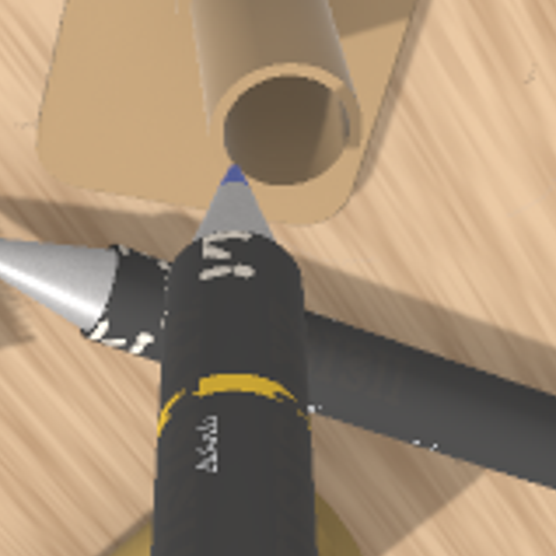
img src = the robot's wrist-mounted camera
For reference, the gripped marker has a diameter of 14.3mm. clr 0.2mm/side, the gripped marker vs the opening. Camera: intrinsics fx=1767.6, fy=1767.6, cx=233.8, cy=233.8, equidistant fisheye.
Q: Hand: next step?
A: Tilt the gripped marker's back end 5° right, pivoting on its leading end. Move the gripped marker 6.7 mm right and 2.1 mm towards the camera. Then push it straight in.
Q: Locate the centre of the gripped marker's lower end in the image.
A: [234, 170]
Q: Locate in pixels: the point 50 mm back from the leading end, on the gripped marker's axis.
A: [234, 454]
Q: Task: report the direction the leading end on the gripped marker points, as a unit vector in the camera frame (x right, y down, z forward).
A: [0.00, -0.55, 0.84]
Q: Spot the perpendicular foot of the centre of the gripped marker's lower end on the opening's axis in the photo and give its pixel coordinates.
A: [289, 143]
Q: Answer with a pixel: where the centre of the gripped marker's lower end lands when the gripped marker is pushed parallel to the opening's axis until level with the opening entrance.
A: [232, 157]
